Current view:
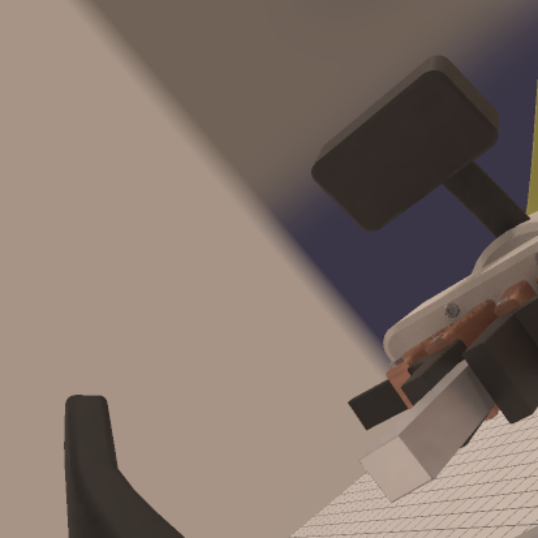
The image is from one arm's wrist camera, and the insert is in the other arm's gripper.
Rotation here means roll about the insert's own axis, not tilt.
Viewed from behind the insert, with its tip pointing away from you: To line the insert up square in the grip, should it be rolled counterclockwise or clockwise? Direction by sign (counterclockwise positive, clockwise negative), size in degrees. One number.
4.6
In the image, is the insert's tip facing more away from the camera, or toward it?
Toward
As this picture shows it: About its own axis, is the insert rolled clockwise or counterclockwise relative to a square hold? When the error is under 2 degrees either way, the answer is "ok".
Counterclockwise
